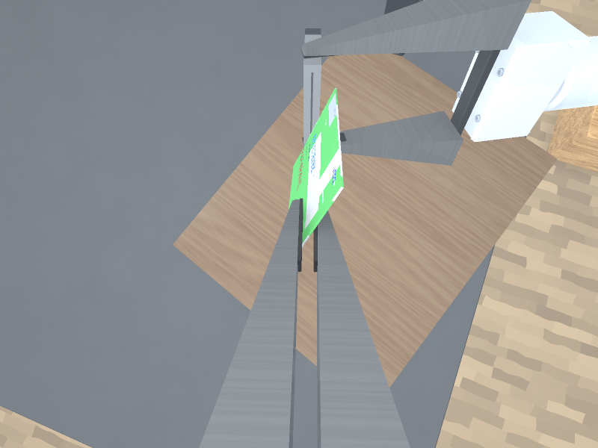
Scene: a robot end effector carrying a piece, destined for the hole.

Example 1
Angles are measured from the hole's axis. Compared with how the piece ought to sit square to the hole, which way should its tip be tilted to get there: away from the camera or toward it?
Toward it
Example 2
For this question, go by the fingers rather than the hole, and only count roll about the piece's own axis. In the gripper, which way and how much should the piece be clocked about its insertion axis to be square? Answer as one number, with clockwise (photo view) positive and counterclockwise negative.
-25°
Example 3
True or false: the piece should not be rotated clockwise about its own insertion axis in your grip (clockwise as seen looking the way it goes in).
True
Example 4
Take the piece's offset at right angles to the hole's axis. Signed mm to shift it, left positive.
1 mm
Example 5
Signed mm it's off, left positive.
-1 mm
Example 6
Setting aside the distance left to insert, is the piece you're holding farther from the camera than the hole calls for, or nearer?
Nearer
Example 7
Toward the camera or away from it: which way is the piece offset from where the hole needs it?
Toward
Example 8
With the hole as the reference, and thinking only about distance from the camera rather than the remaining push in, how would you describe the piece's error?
Closer to the camera than the target
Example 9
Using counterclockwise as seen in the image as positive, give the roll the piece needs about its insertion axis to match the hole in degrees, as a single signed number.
25
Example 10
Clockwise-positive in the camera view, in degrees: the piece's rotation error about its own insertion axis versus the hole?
25°
